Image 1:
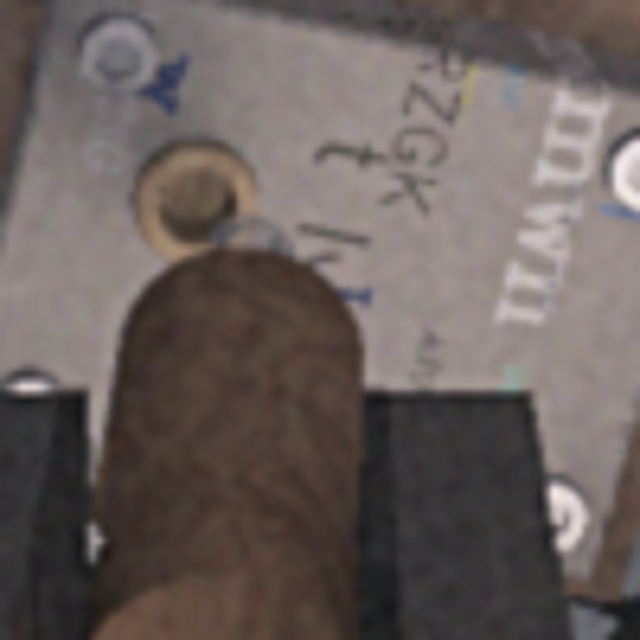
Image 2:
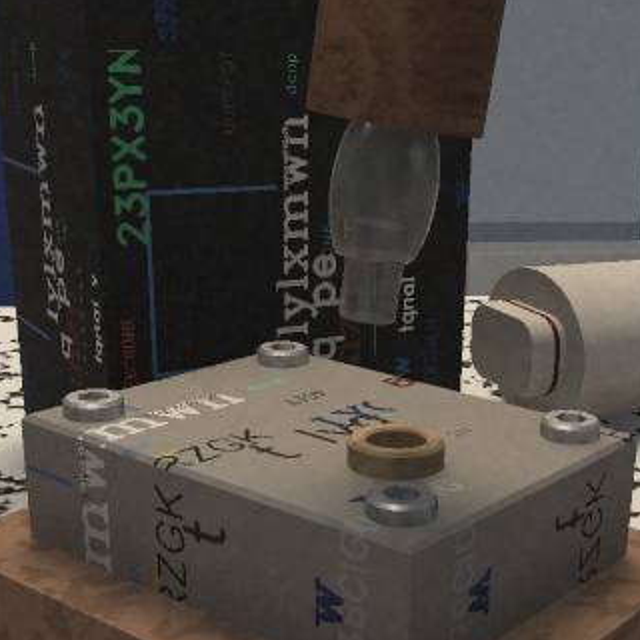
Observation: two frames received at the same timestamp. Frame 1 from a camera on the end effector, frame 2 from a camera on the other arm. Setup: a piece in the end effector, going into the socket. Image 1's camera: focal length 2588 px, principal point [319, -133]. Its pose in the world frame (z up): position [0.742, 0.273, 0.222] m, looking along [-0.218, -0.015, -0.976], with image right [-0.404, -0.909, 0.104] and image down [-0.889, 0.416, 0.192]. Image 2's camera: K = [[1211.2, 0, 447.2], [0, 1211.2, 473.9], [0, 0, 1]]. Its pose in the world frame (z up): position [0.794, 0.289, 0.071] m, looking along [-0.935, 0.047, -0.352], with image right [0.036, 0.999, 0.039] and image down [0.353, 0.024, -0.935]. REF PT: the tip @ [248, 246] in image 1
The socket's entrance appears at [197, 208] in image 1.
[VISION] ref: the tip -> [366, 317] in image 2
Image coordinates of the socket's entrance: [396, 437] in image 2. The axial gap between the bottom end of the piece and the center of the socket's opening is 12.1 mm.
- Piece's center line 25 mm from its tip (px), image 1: [237, 407]
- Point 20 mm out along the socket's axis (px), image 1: [213, 300]
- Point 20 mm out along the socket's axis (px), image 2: [401, 236]
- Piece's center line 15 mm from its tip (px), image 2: [389, 159]
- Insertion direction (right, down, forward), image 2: [-0.04, 0.94, 0.35]
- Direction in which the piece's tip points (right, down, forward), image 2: [-0.16, 0.93, 0.32]
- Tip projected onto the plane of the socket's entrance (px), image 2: [364, 435]
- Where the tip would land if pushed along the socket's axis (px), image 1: [236, 193]

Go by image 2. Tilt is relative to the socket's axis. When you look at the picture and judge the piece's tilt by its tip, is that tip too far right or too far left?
The tip is too far left.

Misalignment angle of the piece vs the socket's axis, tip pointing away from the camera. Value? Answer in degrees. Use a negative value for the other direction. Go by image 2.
-1.6

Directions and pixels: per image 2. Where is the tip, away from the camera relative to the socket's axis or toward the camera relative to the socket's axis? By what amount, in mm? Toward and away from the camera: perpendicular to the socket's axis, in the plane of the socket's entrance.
Away, 0.3 mm
